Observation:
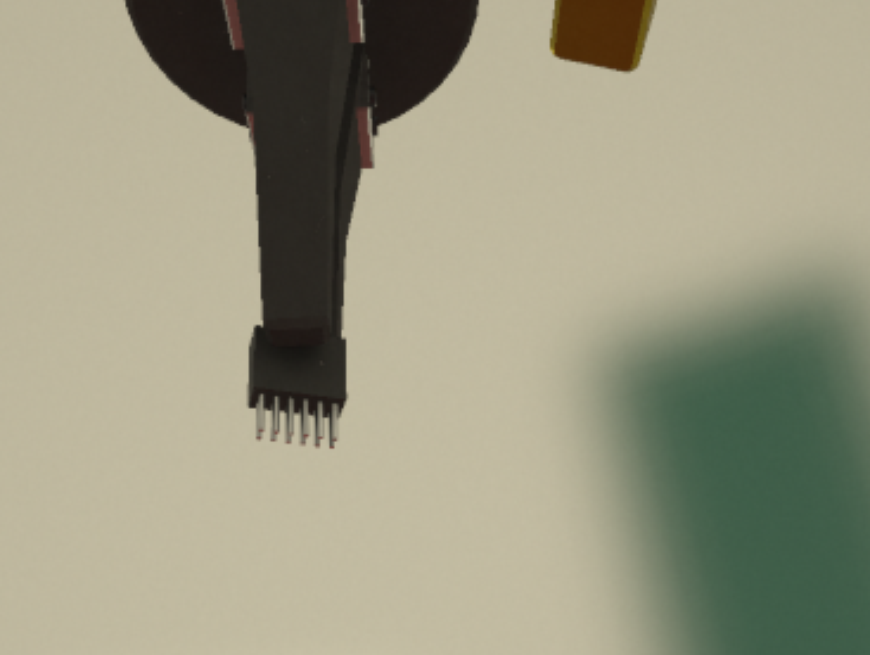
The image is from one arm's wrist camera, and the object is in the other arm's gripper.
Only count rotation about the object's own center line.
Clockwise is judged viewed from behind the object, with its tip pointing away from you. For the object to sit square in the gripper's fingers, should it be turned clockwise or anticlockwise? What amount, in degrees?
Clockwise, 18.2 deg
